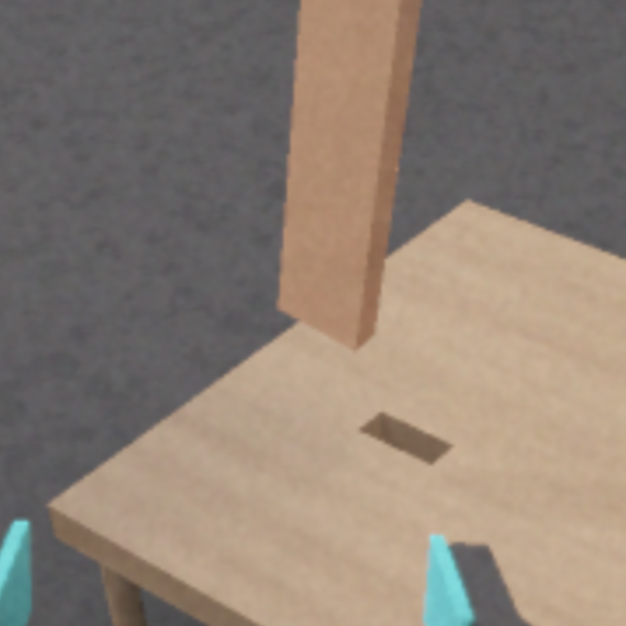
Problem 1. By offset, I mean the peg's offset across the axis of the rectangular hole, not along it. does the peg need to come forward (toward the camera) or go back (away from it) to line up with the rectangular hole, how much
back, 8.0 mm
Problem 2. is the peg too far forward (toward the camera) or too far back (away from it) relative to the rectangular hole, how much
too far forward, 8.0 mm
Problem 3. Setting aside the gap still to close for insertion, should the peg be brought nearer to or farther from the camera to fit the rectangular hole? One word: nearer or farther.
farther
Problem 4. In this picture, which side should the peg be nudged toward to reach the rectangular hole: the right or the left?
It should be nudged toward the right.
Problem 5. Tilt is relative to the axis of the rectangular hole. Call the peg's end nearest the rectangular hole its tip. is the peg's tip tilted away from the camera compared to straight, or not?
yes
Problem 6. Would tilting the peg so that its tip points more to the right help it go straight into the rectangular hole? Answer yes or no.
yes
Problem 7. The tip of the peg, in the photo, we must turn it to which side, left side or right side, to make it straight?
right
